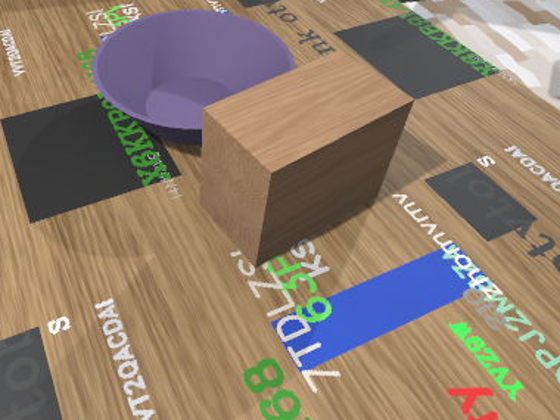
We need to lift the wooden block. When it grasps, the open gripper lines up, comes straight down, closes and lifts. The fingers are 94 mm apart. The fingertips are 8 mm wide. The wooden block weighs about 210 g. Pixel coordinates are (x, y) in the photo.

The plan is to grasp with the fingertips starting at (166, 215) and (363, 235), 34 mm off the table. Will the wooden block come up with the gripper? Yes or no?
No
